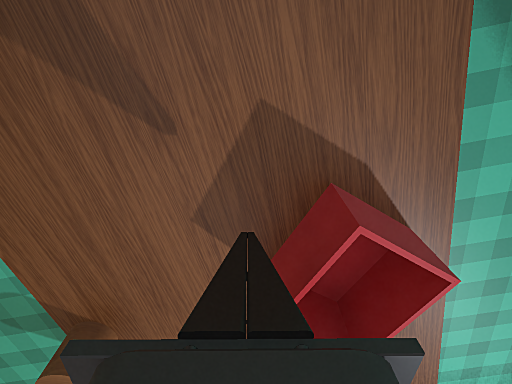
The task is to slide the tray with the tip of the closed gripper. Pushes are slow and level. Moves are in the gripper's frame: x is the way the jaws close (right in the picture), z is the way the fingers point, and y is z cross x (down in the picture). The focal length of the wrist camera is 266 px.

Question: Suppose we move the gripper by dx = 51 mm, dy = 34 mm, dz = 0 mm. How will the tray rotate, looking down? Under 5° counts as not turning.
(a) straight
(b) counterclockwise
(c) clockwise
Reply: a

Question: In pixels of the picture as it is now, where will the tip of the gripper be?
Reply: (324, 280)

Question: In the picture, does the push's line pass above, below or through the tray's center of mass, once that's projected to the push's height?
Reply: Through it
